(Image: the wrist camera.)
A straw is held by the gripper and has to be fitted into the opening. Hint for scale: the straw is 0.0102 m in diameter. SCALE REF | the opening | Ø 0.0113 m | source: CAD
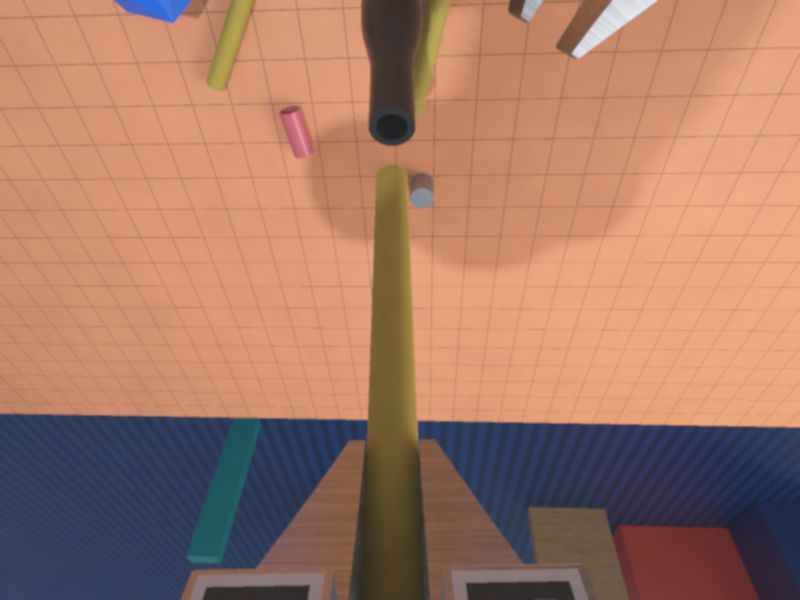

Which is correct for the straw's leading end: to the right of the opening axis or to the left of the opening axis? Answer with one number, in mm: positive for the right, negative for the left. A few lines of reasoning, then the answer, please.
Leading end at [391, 178], opening at [391, 127]
Gap along the axis ≈ 25.4 mm
Pushed straight in, it lands at [391, 126]
Its miss has a component of 0.3 px to the left
Scale that way ≈ 2.83 px/mm
Offset = 0.3 / 2.83 = 0.1 mm
So: -0.1

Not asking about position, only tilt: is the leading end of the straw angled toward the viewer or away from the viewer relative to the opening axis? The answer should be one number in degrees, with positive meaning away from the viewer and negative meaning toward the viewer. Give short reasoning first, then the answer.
If it were straight, the straw would be seen about 45° from end-on
It's seen about 34° from end-on
Its back end leans 45 - 34 = 11° toward the viewer, so its leading end points away from the viewer
So: 11

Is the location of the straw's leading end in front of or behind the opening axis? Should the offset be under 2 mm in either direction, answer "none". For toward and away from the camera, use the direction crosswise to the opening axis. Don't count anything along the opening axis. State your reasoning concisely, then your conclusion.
Leading end at [391, 178], opening at [391, 127]
Gap along the axis ≈ 25.4 mm
Pushed straight in, it lands at [391, 126]
Its miss has a component of 1.0 px toward the viewer
Scale that way ≈ 2.34 px/mm
Offset = 1.0 / 2.34 = 0.4 mm
So: none

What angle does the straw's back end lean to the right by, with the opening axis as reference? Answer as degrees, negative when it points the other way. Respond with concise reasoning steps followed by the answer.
Leading end at [391, 178]
50 mm back along its center line: [392, 291]
If it were straight, that would be at [391, 311]
The difference has a component of 0.2 px to the right
At about 3.79 px/mm, that's 0.2 / 3.79 = 0.1 mm
Its back end leans asin(0.1 / 50) = 0° that way
So: 0
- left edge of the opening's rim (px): [376, 127]
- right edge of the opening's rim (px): [407, 127]
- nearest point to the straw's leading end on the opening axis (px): [392, 179]
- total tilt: 10 deg
